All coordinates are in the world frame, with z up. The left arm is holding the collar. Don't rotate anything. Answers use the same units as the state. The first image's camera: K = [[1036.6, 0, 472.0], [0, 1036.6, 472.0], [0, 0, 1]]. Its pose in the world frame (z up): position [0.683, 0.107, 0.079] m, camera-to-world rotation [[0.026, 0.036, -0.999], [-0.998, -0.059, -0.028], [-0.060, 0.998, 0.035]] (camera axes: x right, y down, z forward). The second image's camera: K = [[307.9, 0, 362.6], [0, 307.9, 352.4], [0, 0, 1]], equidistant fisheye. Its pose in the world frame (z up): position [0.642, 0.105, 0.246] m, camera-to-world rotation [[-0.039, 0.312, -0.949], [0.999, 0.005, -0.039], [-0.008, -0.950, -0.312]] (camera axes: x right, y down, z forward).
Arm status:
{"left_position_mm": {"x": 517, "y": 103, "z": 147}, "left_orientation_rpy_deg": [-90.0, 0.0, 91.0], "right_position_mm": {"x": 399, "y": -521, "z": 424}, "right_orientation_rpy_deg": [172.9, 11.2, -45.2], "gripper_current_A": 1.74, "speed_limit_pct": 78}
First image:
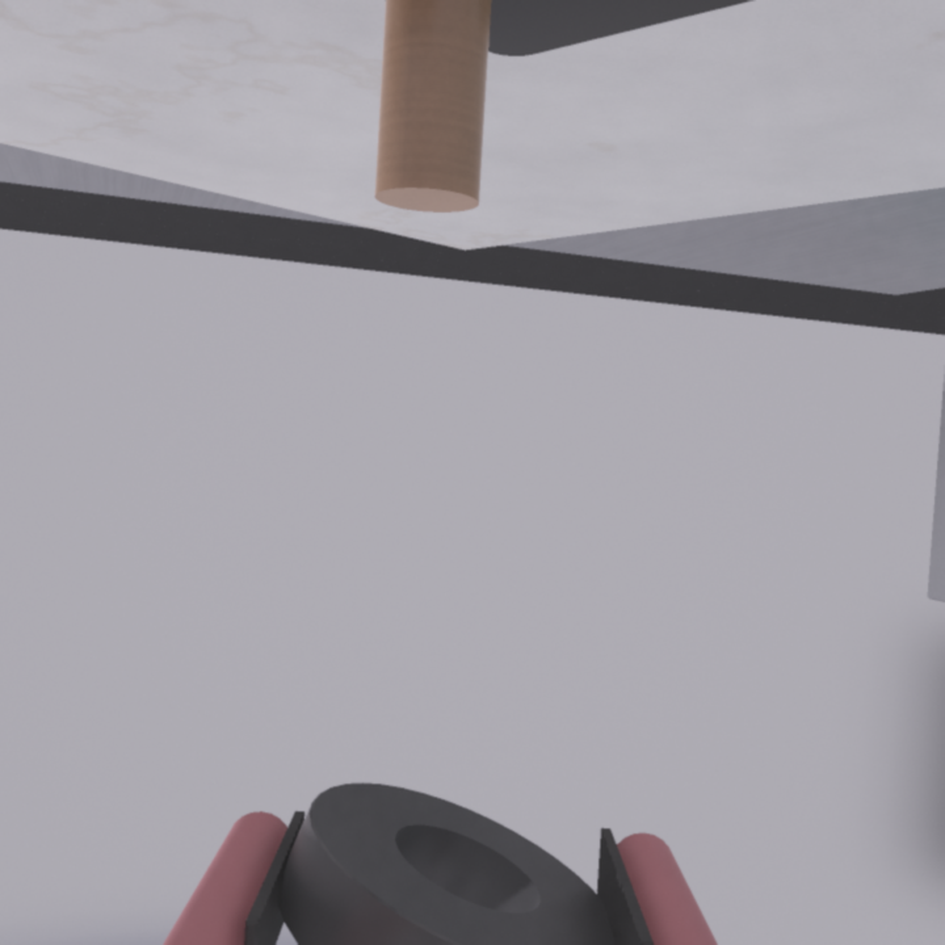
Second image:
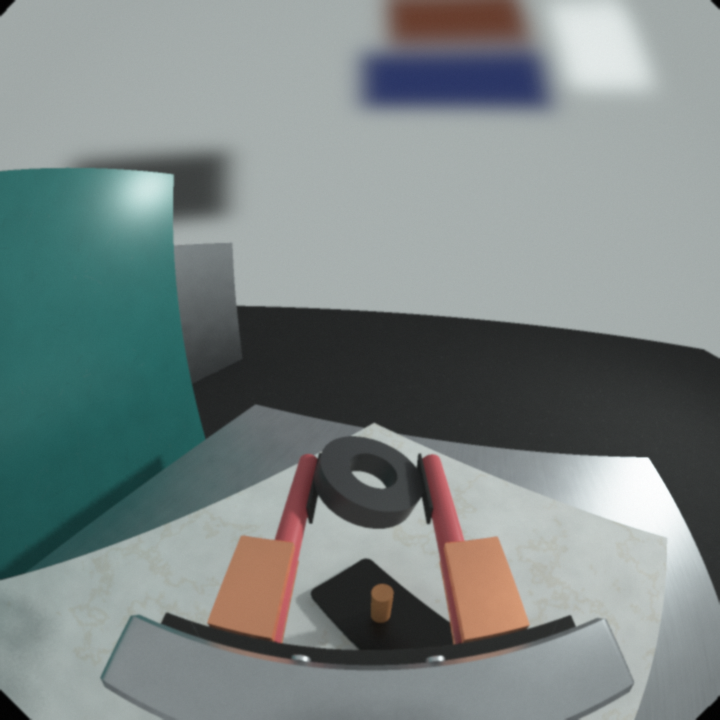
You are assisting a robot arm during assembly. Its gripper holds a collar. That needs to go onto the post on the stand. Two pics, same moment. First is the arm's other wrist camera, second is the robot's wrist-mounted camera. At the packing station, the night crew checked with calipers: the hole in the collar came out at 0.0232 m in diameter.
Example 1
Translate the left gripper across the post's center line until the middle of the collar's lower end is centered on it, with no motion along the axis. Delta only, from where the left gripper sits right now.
{"x": 7, "y": 11, "z": 0}
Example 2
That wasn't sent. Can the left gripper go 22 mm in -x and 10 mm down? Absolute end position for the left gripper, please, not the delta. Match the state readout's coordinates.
{"x": 495, "y": 103, "z": 137}
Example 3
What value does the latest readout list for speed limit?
78%
